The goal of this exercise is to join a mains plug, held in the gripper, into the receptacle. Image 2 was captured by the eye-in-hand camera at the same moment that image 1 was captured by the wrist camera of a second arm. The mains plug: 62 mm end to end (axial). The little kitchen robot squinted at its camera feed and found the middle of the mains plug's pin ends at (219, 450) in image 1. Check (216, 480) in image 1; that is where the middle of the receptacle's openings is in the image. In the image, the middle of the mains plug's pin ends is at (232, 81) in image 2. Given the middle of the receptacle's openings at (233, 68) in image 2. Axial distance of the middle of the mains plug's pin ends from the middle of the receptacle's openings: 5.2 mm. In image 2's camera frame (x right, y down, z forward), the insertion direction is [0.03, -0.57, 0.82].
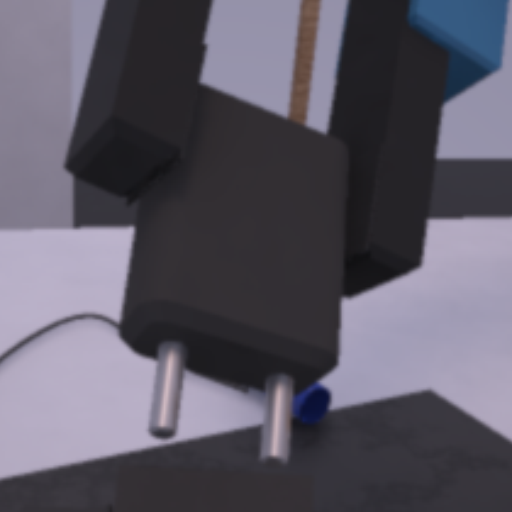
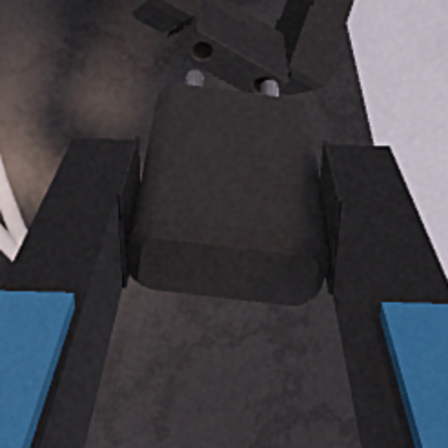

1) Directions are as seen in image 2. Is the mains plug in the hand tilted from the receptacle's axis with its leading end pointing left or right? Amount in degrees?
0.0°

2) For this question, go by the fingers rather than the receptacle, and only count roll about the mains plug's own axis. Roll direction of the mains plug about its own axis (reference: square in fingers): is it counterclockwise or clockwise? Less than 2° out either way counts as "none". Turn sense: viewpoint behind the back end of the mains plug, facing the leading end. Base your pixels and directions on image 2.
clockwise

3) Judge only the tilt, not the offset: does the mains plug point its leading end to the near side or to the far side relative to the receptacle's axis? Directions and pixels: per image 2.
far side

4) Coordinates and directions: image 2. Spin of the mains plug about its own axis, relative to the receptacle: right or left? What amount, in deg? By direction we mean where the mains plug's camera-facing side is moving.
25.5° left

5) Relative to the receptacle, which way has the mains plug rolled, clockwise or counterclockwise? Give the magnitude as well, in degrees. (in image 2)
25.5° counterclockwise
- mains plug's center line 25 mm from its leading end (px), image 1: (233, 310)
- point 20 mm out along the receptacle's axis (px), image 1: (225, 366)
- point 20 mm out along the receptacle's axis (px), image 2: (232, 116)
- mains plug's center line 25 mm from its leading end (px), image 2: (230, 141)
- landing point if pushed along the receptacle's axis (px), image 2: (232, 69)
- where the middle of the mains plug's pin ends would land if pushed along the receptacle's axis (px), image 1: (216, 481)
